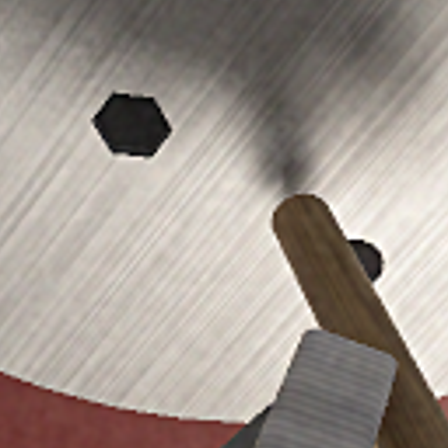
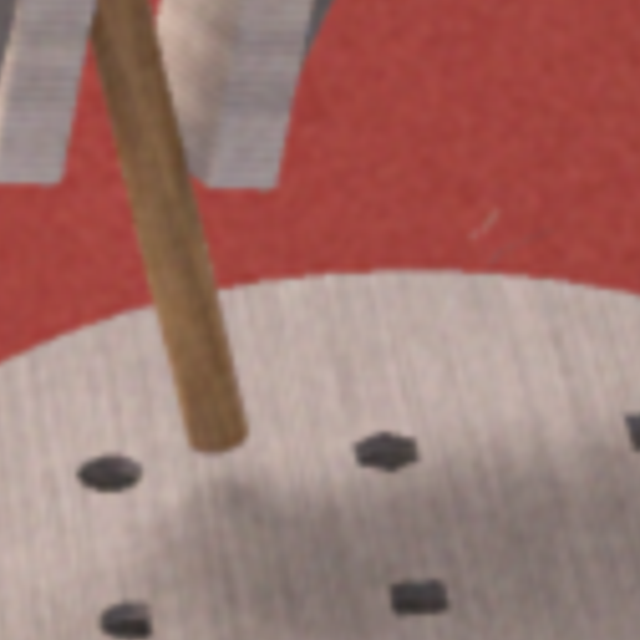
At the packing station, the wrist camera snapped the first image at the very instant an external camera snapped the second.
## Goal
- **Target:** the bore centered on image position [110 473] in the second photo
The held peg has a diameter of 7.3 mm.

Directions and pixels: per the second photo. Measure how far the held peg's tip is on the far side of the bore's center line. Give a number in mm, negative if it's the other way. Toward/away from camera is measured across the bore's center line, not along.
-3.2

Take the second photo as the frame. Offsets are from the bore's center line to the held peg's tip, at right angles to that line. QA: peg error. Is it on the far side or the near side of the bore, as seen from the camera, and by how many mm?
Near side, 3.2 mm

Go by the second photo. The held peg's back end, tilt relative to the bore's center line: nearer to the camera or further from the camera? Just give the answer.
nearer

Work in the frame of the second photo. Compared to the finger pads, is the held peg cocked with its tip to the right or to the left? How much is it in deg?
28° right

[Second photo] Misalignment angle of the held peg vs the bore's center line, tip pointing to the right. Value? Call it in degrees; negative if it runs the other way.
9

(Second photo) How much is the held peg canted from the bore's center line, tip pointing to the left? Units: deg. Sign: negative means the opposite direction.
-9
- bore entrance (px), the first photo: (355, 265)
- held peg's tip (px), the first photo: (301, 220)
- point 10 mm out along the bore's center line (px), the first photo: (365, 305)
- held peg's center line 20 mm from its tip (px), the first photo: (350, 314)
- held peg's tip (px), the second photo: (218, 434)
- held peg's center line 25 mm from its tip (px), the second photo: (177, 261)
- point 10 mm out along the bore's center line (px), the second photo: (106, 401)
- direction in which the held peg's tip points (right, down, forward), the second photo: [0.18, 0.74, 0.64]
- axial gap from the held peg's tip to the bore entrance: 7.0 mm
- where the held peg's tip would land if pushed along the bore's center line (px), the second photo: (220, 484)
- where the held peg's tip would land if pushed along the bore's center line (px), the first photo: (296, 193)
